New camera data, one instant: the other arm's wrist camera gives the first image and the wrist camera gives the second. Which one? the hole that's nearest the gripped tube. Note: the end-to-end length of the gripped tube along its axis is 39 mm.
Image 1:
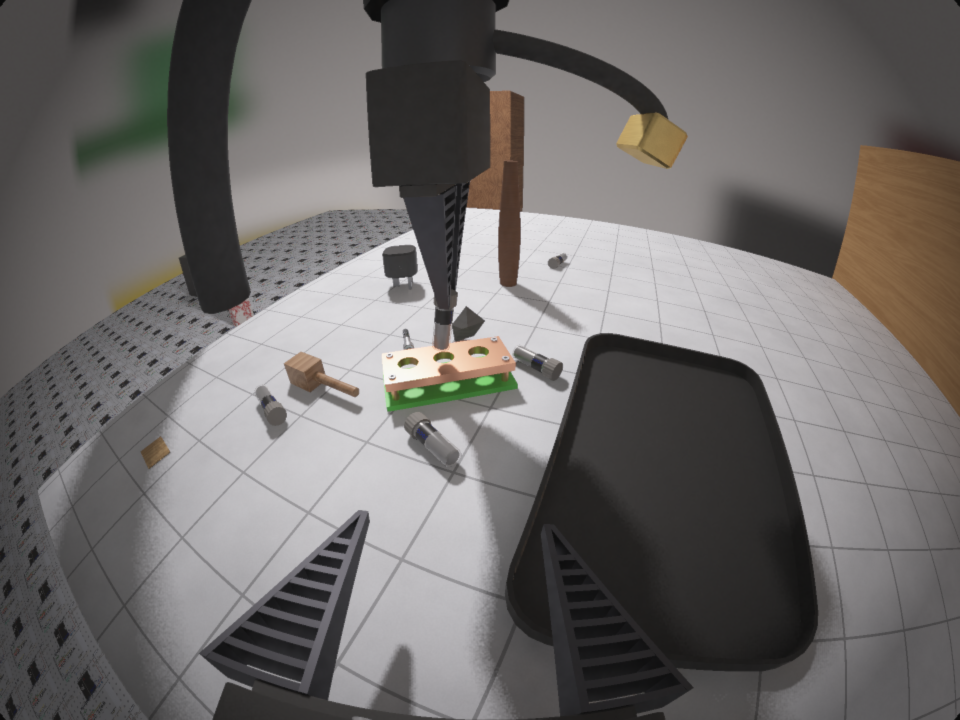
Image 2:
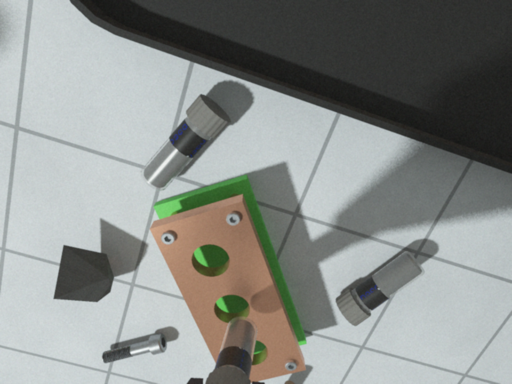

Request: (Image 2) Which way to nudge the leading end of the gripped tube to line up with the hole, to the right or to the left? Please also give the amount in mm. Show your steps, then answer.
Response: Tip at (242, 328), hole at (232, 309)
Gap along the axis ≈ 10.7 mm
Pushed straight in, it lands at (243, 310)
Its miss has a component of 11.5 px to the right
Scale that way ≈ 2.38 px/mm
Offset = 11.5 / 2.38 = 4.8 mm
Final answer: Left, 4.8 mm
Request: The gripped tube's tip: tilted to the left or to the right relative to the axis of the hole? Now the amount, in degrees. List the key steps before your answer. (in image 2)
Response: Tip at (242, 328)
20 mm back along its center line: (234, 362)
If it were straight, that would be at (240, 368)
The difference has a component of 6.7 px to the left
At about 2.86 px/mm, that's 6.7 / 2.86 = 2.3 mm
Its rear end leans asin(2.3 / 20) = 7° that way, so its tip points to the right
Final answer: Right, 7 degrees
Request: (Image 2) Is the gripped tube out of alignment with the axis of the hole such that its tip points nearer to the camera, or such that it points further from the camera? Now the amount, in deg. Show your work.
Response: If it were straight, the gripped tube would be seen about 42° from end-on
It's seen about 35° from end-on
Its rear end leans 42 - 35 = 7° nearer to the camera, so its tip points further from the camera
Final answer: Further, 7 degrees
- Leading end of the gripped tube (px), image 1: (440, 347)
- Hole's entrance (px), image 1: (443, 357)
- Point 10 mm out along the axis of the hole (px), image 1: (442, 345)
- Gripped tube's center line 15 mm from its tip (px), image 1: (442, 327)
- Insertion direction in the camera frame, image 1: [0.01, 0.83, 0.56]
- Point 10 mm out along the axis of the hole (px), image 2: (230, 326)
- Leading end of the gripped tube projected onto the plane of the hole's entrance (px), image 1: (441, 361)
